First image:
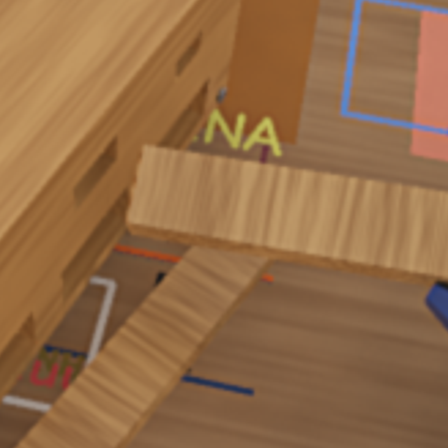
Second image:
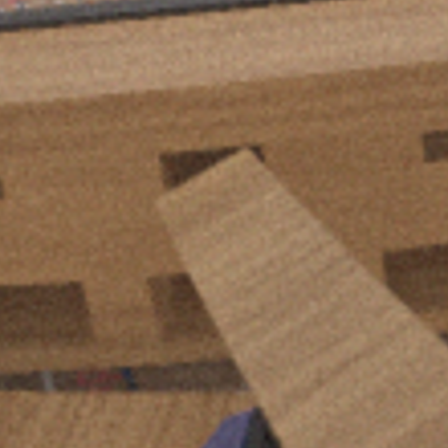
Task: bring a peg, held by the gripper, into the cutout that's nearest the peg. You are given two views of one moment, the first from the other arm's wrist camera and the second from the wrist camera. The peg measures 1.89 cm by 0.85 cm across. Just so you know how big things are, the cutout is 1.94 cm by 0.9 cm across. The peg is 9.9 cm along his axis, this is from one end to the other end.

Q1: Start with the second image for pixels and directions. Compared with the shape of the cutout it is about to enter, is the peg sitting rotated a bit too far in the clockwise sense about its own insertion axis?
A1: No
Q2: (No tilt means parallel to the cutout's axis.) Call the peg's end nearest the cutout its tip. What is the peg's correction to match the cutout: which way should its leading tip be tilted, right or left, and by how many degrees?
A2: Right, 14 degrees
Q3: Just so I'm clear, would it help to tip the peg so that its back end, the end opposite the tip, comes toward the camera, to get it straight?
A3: No
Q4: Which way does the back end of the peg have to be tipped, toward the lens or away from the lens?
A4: Away from the lens
